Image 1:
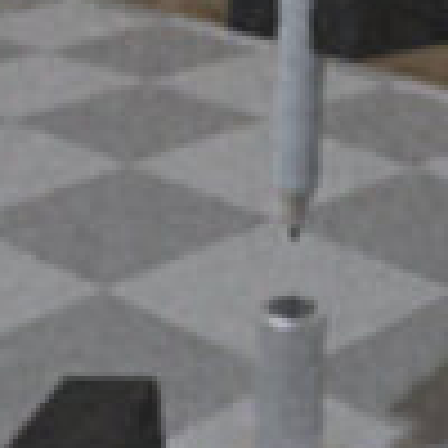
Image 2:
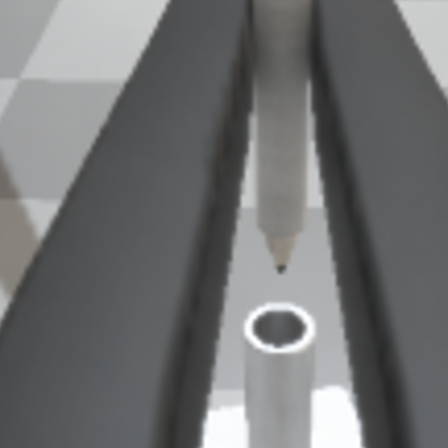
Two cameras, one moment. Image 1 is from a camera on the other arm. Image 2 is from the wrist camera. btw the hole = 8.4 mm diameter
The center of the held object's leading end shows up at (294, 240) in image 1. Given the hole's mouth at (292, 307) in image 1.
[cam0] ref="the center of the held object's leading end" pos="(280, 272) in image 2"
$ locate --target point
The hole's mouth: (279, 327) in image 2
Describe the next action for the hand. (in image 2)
It's lined up and straight, so slide it straight in.
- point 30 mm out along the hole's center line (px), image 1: (299, 130)
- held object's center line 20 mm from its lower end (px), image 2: (281, 160)
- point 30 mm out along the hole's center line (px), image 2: (279, 169)
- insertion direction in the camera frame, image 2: [0.00, 0.87, 0.50]
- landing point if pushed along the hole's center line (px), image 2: (280, 328)
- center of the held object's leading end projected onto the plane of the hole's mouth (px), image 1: (291, 306)
